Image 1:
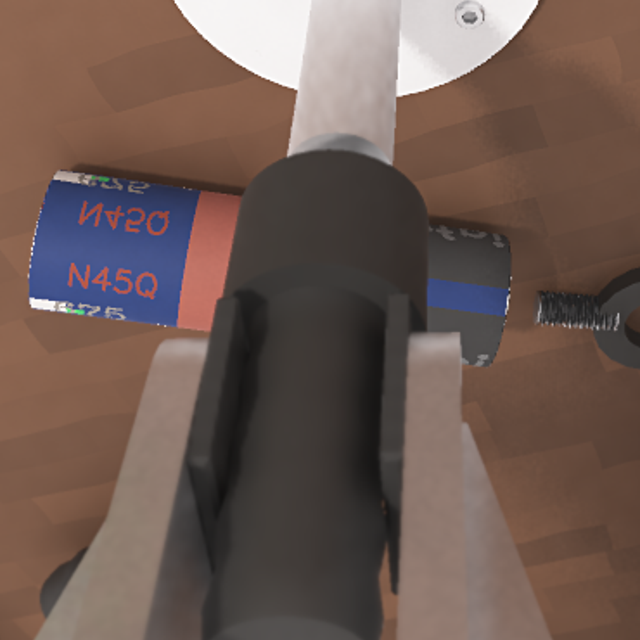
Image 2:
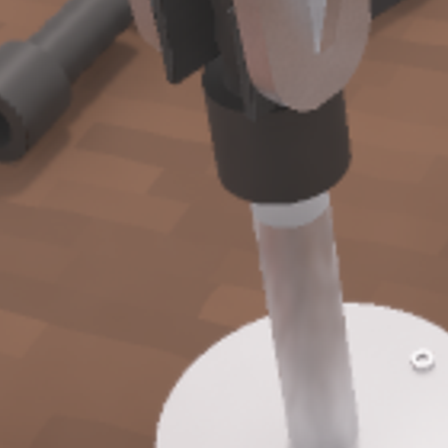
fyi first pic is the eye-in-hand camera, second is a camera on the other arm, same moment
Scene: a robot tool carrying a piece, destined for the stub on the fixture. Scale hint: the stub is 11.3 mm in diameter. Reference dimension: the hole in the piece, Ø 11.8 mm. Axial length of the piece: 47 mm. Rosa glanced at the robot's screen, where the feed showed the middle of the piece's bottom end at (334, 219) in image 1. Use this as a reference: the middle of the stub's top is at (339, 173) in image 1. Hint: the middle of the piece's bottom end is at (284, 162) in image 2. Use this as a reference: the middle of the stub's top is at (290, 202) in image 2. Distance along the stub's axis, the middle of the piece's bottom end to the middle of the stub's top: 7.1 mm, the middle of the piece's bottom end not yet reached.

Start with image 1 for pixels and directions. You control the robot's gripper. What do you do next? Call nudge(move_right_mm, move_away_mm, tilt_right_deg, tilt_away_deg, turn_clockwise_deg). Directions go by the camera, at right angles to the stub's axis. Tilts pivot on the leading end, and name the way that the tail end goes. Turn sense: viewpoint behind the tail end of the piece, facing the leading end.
nudge(0.0, 0.0, 0, 0, 0)
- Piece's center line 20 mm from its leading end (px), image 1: (318, 372)
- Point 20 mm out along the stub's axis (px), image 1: (324, 313)
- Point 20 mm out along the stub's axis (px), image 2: (273, 89)
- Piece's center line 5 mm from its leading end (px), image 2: (280, 134)
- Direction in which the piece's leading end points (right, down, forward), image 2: [0.09, 0.86, 0.51]
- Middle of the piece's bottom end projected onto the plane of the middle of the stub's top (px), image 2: (290, 202)
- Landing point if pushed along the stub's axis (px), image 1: (339, 173)
